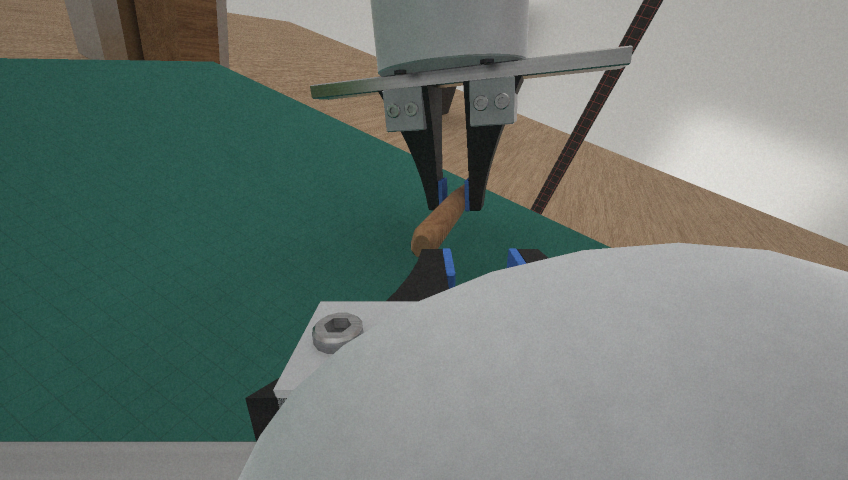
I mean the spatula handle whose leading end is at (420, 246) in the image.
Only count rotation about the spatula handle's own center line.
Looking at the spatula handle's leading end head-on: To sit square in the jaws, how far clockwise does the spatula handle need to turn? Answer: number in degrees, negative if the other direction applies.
-19.8
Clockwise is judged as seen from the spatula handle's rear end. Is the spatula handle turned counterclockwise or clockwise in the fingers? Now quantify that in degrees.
counterclockwise, 19.8°
